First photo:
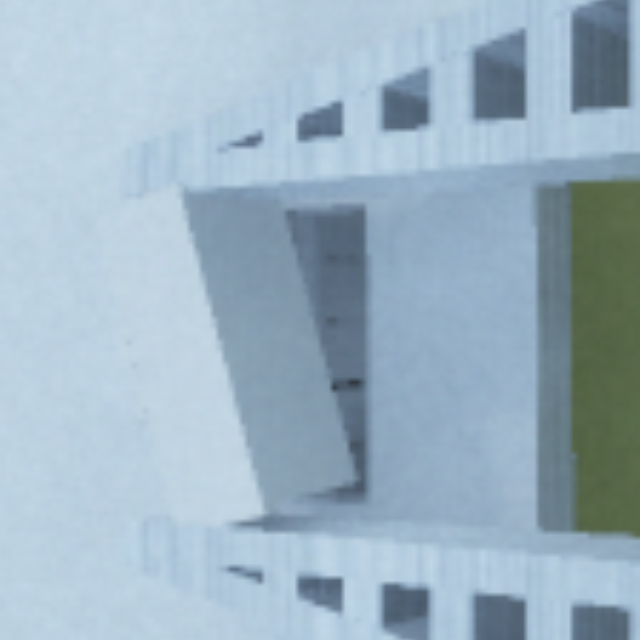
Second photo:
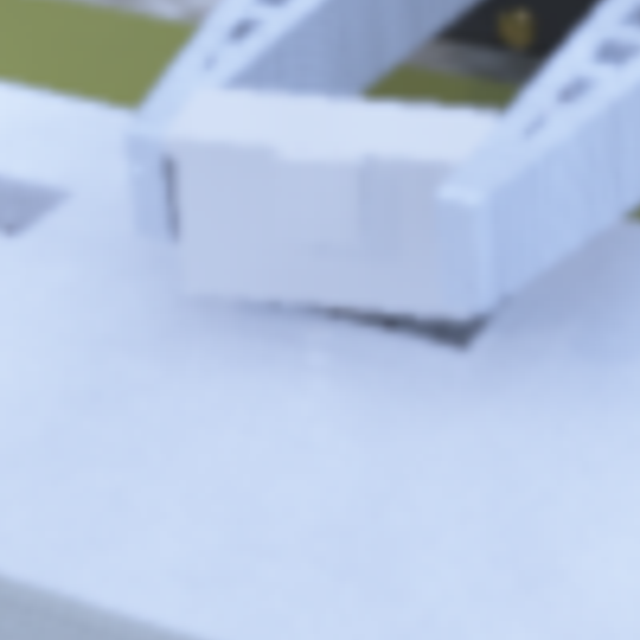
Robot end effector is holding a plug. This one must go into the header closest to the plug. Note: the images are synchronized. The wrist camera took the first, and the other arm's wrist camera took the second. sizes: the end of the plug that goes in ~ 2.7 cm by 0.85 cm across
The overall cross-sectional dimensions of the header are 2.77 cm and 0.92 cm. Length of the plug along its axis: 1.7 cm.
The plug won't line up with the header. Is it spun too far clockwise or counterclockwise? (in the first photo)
It's spun 15.4° too far counterclockwise.
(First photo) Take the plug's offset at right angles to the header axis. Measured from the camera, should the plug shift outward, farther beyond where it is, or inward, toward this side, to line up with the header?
Inward
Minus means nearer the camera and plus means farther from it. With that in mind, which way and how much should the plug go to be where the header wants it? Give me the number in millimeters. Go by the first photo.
-3 mm
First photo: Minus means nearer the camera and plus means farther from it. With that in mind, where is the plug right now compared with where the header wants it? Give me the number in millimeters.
+3 mm
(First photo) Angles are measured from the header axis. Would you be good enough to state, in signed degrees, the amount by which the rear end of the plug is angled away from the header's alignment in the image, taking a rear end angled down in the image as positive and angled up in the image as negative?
+2.4°
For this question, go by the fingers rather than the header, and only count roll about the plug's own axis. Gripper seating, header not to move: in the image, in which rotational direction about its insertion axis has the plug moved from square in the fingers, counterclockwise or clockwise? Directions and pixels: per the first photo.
Counterclockwise
